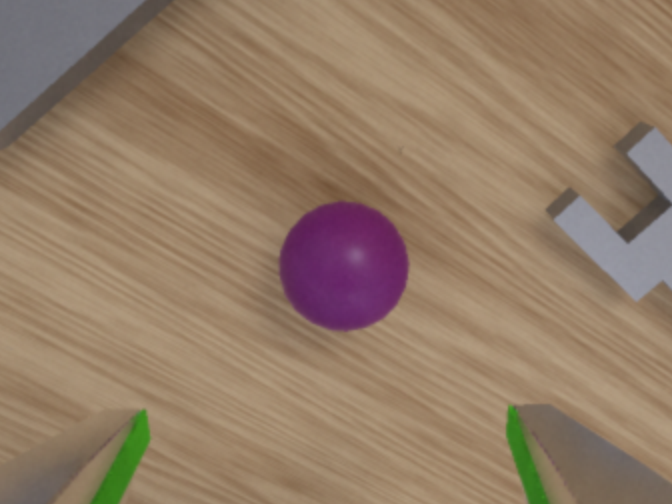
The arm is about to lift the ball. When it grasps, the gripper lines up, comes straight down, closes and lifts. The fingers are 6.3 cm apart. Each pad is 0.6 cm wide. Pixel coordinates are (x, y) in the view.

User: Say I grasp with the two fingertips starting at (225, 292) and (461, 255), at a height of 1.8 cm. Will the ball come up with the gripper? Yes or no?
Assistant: Yes
